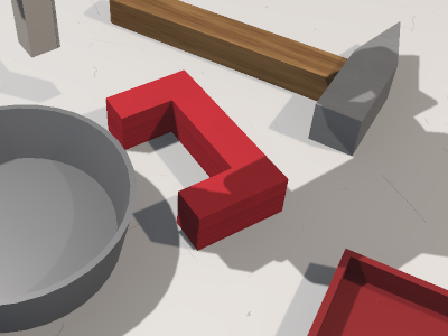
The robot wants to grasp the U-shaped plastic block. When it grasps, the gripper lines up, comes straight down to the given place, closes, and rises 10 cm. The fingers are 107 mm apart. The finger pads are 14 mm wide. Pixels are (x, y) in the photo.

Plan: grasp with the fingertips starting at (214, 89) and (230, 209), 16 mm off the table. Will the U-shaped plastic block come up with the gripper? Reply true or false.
false
